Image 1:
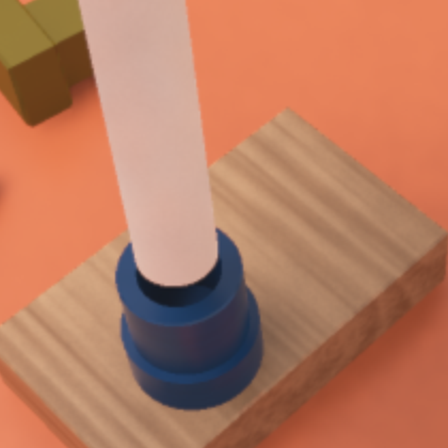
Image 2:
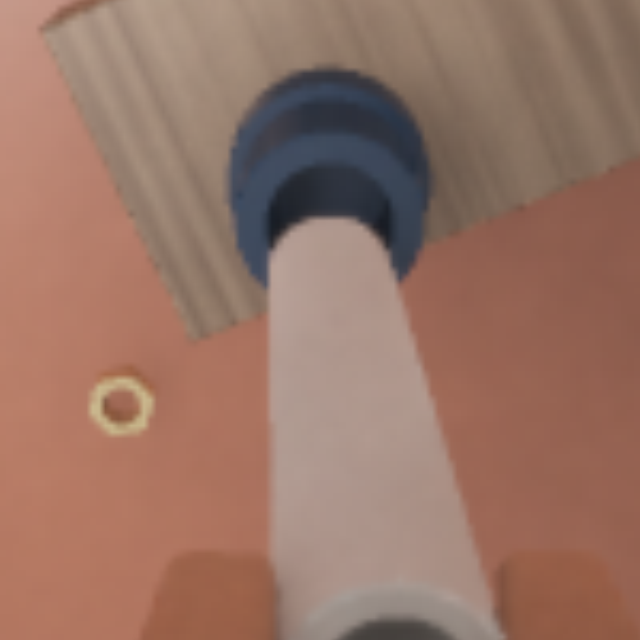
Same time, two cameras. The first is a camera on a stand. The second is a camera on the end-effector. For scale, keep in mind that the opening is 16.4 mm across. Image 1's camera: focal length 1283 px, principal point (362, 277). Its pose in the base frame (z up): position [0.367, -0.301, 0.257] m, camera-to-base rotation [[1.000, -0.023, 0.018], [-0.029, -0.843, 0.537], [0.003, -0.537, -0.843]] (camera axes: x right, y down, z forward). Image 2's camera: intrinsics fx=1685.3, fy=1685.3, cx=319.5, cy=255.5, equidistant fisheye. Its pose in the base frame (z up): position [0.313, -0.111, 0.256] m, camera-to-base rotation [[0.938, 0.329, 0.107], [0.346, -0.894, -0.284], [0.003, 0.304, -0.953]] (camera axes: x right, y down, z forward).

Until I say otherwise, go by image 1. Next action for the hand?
Tilt the grasped tube's tail end 4° nearer to the camera, pivoting on its leading end. Shift the grasped tube 3 mm further from the camera. Then push it straight in.
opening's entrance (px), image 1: (179, 270)
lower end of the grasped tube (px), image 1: (176, 252)
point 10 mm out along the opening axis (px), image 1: (172, 240)
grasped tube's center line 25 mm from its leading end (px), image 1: (160, 161)
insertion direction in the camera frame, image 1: [0.00, 0.54, 0.84]
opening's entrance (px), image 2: (330, 224)
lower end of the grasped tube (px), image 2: (329, 276)
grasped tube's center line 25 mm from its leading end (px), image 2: (338, 336)
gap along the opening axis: 11 mm
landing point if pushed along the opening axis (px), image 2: (328, 249)
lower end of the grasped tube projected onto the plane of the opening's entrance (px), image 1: (183, 284)
